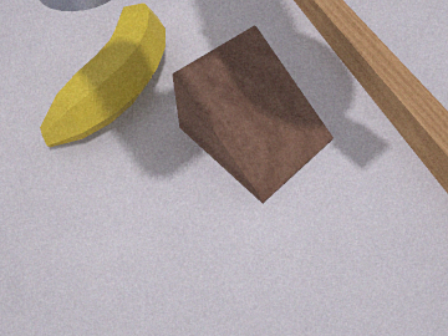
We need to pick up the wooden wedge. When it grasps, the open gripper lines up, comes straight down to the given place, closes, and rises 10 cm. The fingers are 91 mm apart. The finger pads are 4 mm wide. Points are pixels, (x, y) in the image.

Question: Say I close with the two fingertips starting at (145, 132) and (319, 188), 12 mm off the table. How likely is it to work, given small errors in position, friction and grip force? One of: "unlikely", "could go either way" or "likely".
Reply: unlikely
